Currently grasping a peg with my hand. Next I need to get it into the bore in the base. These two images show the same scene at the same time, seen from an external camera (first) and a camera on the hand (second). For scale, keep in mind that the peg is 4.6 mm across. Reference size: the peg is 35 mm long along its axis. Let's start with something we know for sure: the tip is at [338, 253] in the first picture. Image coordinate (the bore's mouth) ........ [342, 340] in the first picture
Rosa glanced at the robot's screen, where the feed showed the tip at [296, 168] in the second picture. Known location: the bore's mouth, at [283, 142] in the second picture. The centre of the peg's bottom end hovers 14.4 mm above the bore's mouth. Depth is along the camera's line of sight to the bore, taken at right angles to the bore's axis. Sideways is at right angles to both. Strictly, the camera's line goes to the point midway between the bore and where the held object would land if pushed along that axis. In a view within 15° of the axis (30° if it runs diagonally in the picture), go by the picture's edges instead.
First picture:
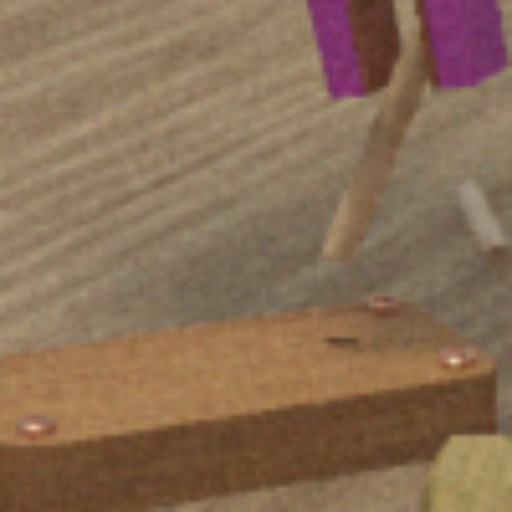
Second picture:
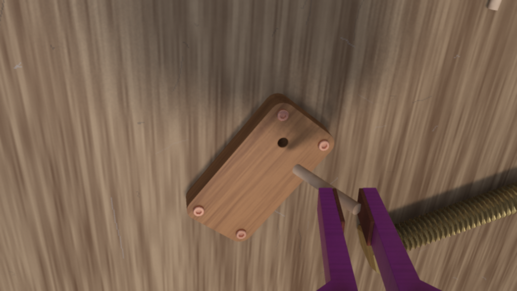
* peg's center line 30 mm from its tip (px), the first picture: [416, 63]
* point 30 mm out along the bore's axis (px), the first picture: [335, 129]
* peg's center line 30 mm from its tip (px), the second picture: [347, 202]
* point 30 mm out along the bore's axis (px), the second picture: [301, 178]
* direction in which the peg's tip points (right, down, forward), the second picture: [-0.57, -0.38, 0.73]
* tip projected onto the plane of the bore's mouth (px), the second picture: [288, 152]
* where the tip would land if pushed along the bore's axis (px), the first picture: [342, 354]

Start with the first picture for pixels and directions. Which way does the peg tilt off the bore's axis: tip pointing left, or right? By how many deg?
left, 22 degrees

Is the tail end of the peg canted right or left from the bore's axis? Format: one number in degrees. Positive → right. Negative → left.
22

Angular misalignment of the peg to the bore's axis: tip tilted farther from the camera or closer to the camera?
farther

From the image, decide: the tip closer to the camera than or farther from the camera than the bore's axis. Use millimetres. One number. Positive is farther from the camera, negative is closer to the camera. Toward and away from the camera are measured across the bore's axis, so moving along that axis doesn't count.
-5.9

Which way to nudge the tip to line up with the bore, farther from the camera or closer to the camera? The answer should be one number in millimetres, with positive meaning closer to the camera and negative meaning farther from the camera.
-5.9
